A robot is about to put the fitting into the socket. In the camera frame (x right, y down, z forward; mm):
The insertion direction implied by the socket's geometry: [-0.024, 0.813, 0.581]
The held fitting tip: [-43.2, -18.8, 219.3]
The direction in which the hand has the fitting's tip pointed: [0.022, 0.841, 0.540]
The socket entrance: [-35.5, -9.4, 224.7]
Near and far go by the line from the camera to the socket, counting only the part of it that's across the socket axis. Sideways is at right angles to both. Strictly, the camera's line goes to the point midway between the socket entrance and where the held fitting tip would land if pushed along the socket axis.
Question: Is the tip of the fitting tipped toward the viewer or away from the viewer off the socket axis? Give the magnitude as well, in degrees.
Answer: Toward, 3°
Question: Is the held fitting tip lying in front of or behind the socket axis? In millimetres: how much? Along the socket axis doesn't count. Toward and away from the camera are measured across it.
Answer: Behind, 2.6 mm
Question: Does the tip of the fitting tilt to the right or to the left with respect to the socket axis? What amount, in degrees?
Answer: Right, 2°
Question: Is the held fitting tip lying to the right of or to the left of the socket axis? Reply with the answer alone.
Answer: Left
